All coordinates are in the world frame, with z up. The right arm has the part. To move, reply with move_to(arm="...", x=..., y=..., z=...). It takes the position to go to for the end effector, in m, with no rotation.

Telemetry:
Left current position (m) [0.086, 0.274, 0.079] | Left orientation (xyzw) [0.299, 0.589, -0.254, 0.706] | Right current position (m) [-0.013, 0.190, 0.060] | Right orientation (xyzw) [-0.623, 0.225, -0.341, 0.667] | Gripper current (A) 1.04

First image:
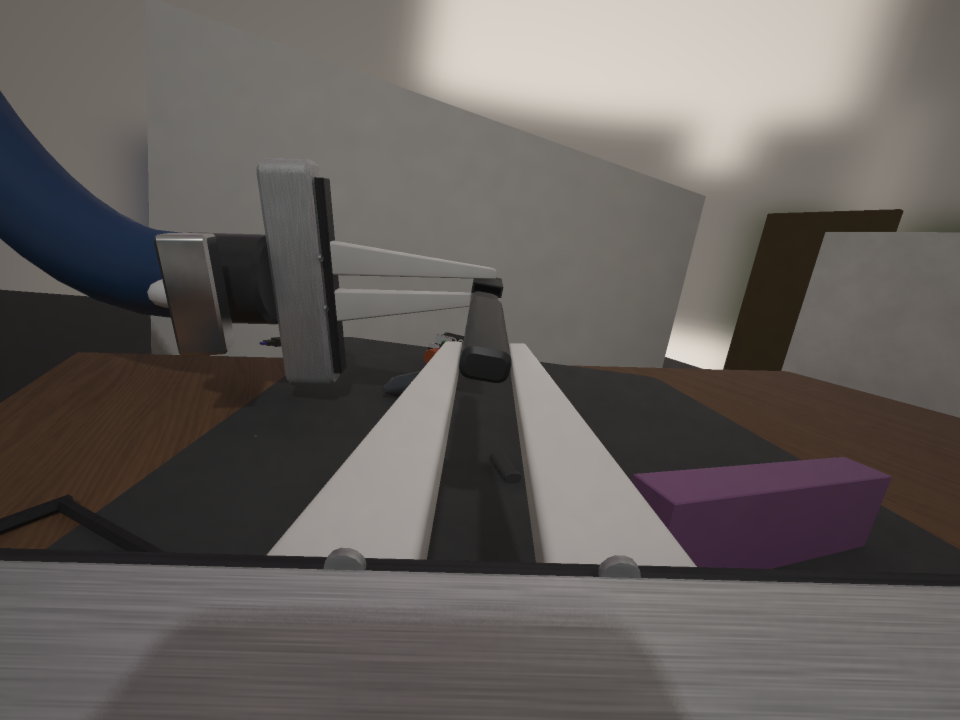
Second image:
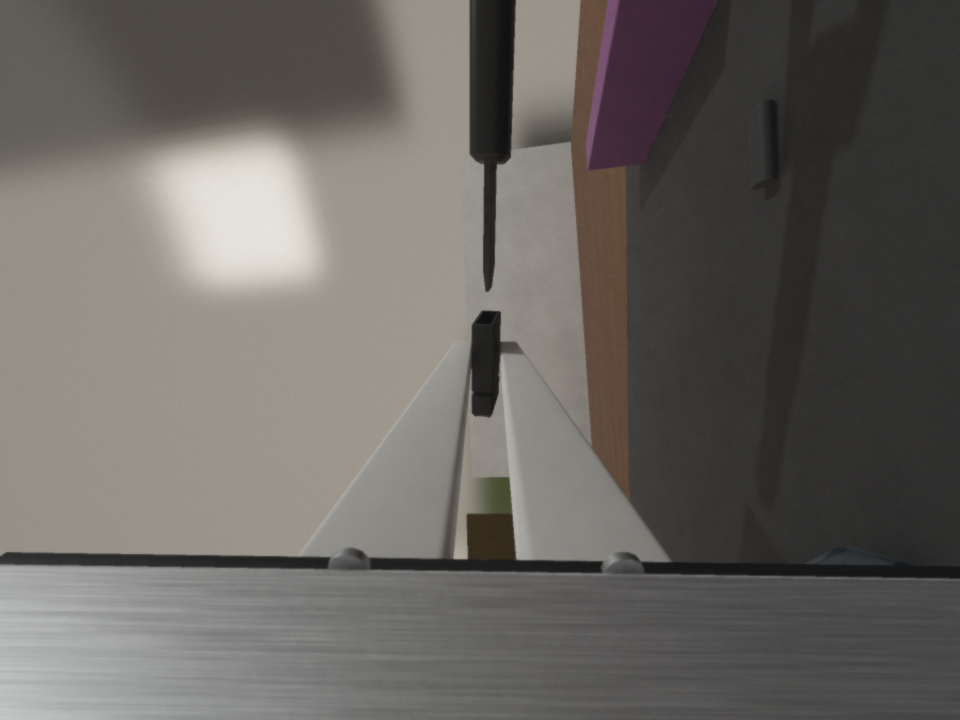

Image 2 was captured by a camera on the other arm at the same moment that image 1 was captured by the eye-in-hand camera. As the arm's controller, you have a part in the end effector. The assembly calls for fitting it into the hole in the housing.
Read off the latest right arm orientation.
[-0.623, 0.225, -0.341, 0.667]
